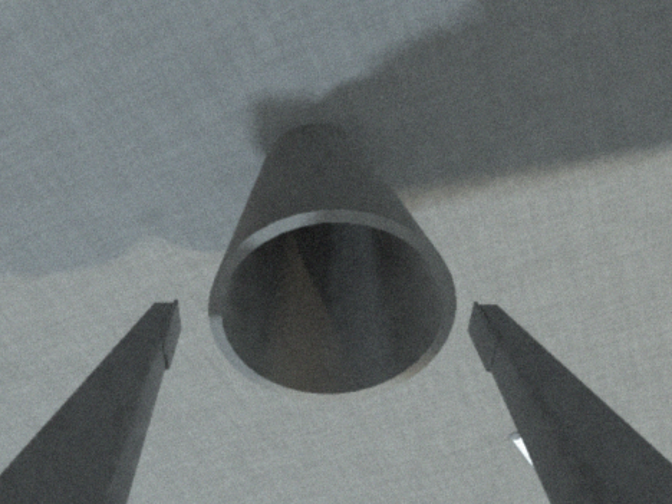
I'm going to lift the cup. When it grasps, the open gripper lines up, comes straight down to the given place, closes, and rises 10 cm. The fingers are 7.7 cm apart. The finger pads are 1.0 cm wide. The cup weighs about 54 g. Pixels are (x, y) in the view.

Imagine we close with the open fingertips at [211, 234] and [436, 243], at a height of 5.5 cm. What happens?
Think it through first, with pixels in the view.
Way in: clear.
The fingers overlap it by 3.6 cm from their tips.
Width at the pads: 6.4 cm
Once gripped, the pads press on it head-on.
Weight: about 54 g
Center of mass: [321, 224], 0.2 cm horizontally from the middle of where it's gripped
The pads can hold that.
Answer: It's held firmly, and lifts cleanly.
